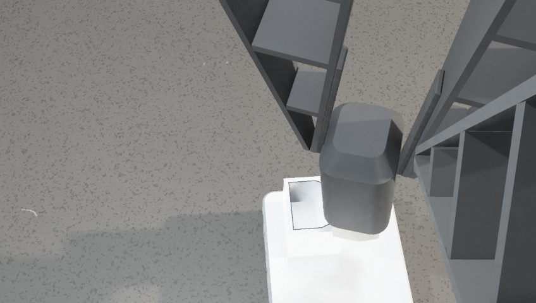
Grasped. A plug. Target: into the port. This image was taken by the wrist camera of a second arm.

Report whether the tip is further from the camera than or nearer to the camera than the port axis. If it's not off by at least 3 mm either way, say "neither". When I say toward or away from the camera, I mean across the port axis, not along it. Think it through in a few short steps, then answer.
Tip at (359, 217), port at (313, 203)
Gap along the axis ≈ 4.7 mm
Pushed straight in, it lands at (358, 224)
Its miss has a component of 10.6 px nearer to the camera
Scale that way ≈ 2.73 px/mm
Offset = 10.6 / 2.73 = 3.9 mm
So: nearer
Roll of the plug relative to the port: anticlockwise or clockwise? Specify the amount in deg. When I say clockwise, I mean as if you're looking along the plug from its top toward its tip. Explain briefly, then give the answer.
Across its tip, its midline runs from (338, 213) to (382, 222)
Matched to the port, that would run from (337, 220) to (382, 215)
So it's rolled about 20° clockwise
So: 20 degrees clockwise
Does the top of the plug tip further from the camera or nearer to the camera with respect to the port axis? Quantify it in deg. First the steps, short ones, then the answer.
If it were straight, the plug would be seen about 27° from end-on
It's seen about 25° from end-on
Its top leans 27 - 25 = 2° nearer to the camera, so its tip points further from the camera
So: 2 degrees nearer
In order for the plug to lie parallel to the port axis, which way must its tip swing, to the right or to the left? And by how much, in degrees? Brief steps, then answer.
Tip at (359, 217)
50 mm back along its center line: (362, 132)
If it were straight, that would be at (384, 130)
The difference has a component of 21.7 px to the left
At about 4.09 px/mm, that's 21.7 / 4.09 = 5.3 mm
Its top leans asin(5.3 / 50) = 6° that way, so its tip points to the right
So: 6 degrees left
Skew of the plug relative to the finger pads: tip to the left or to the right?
right
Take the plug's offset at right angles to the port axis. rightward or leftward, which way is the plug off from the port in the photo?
rightward
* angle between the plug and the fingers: 10 degrees
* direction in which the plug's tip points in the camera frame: [0.12, 0.52, 0.85]
